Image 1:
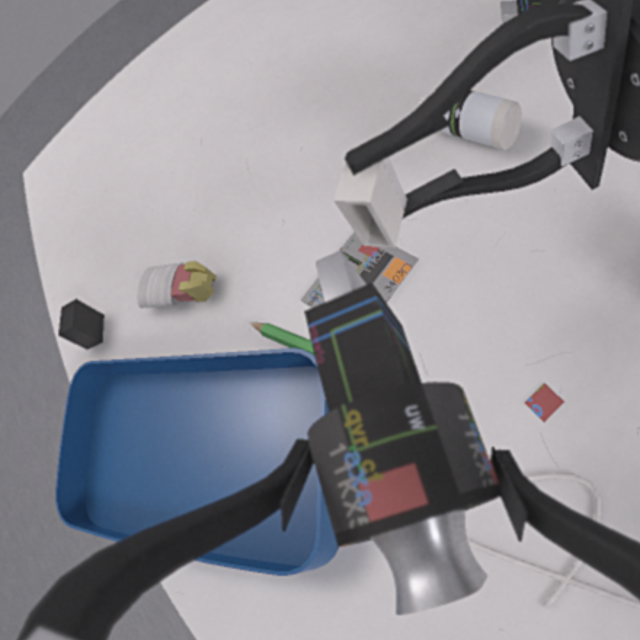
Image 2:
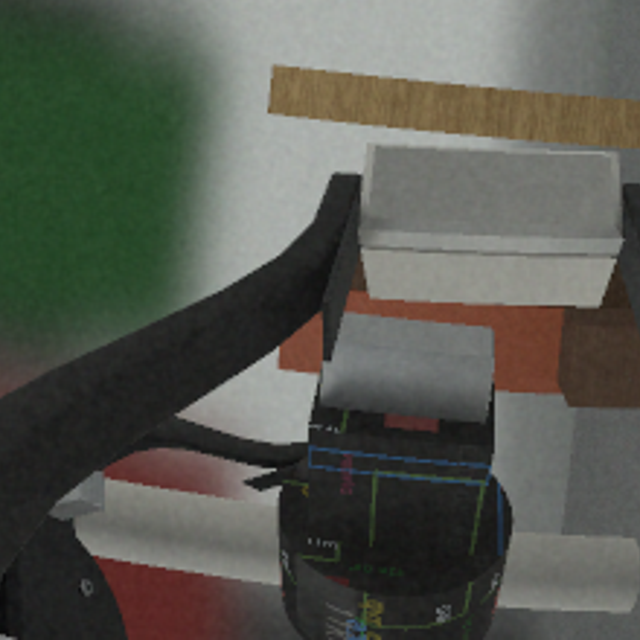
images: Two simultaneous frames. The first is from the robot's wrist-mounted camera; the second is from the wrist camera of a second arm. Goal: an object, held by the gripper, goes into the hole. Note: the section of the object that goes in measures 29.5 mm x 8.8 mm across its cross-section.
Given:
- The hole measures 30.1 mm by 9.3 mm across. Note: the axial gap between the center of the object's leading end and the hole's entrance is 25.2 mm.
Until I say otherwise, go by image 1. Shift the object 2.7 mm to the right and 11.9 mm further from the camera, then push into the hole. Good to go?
Not yet. Swing the object's back end 25 deg to the left and 18 deg further from the camera, pivoting on its tip. Then make that move, and guide it straight in.
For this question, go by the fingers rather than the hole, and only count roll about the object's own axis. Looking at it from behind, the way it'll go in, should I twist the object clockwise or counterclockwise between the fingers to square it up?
clockwise
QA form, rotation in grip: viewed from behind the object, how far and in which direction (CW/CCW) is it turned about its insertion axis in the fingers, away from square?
18° CCW
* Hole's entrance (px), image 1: [366, 225]
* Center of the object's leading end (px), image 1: [345, 276]
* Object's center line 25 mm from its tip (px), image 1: [364, 344]
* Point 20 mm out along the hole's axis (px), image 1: [353, 275]
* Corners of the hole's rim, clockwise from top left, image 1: [340, 203], [366, 204], [389, 245], [367, 243]
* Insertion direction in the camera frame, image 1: [0.19, -0.94, 0.27]
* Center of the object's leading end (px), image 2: [410, 334]
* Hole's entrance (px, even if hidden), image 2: [485, 264]
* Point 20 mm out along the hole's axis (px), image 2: [481, 313]
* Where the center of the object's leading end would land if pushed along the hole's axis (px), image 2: [405, 275]
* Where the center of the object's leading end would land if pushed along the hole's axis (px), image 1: [363, 209]
